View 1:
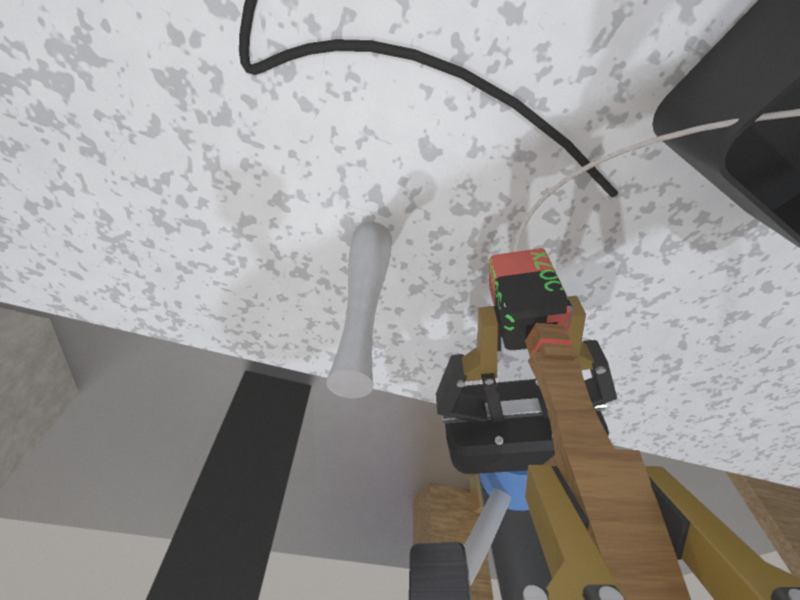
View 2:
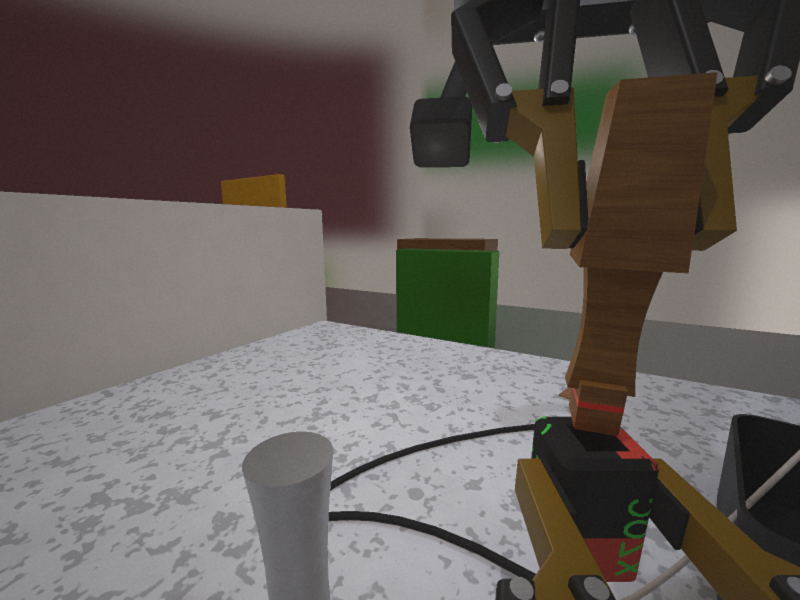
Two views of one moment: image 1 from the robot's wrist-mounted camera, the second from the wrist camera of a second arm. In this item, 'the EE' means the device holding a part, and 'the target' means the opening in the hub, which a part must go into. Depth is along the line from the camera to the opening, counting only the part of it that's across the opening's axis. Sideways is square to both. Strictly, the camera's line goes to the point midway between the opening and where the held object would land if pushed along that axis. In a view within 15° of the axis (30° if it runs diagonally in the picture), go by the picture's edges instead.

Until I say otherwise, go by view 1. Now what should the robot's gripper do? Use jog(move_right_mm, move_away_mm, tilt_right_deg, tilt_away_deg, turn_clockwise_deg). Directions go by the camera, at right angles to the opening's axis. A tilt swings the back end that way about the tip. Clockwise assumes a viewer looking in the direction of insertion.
jog(-1.2, 4.1, 1, -3, -17)
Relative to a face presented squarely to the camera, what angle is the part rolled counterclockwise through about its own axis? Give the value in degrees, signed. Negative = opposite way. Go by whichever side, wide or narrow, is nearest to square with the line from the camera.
-33
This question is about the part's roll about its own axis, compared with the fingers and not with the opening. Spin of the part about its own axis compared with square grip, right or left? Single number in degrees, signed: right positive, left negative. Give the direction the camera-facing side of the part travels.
7
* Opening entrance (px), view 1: (541, 333)
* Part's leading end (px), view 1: (543, 332)
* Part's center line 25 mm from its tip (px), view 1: (562, 385)
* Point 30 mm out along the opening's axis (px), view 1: (563, 395)
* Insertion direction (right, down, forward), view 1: [0.01, -0.70, 0.72]
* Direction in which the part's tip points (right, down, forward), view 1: [0.00, -0.74, 0.68]
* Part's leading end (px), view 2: (591, 421)
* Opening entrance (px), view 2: (597, 437)
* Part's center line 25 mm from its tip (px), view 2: (605, 349)
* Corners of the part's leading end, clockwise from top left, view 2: (569, 407), (607, 413), (616, 436), (574, 428)
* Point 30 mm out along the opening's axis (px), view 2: (612, 346)
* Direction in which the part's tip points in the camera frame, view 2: [0.00, 0.95, 0.31]
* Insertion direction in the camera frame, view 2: [0.00, 0.97, 0.25]
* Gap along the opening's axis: 2.8 mm
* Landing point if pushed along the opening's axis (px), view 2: (590, 428)
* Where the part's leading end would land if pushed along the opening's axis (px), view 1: (542, 327)
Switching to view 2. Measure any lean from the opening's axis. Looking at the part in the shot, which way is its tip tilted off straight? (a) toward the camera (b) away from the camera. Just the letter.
b
